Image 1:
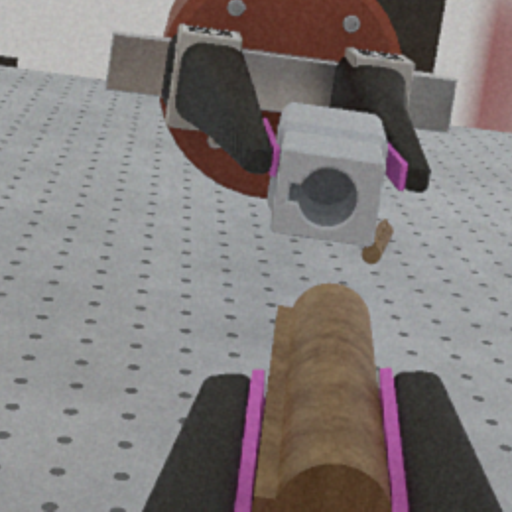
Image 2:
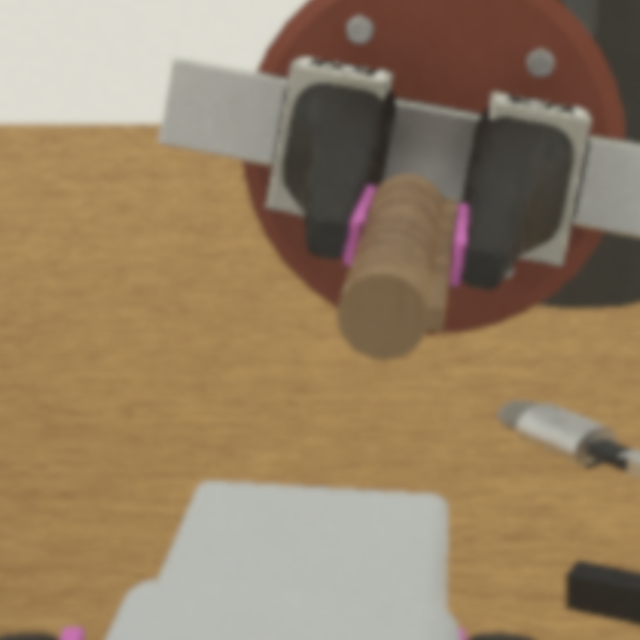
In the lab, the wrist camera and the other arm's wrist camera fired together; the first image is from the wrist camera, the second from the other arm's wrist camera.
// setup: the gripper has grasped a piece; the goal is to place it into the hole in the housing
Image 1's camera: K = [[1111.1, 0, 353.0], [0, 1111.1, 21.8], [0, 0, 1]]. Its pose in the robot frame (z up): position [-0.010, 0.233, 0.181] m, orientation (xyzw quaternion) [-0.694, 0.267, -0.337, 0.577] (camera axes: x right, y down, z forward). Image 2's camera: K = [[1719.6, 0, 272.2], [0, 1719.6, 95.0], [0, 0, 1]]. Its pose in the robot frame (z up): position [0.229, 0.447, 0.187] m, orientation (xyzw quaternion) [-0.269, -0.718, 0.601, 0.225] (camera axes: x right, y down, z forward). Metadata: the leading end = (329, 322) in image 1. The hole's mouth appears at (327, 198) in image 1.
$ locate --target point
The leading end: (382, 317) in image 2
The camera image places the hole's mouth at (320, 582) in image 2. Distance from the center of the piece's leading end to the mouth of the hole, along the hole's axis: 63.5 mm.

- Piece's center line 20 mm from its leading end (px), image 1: (330, 389)
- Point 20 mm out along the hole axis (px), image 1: (327, 228)
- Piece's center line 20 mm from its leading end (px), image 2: (394, 265)
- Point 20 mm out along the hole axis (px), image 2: (346, 475)
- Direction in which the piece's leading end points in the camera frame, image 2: [-0.14, 0.20, -0.97]
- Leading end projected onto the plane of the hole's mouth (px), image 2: (319, 583)
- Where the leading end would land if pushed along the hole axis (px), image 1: (328, 198)

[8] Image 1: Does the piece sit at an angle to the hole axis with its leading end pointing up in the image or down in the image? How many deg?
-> 0 deg
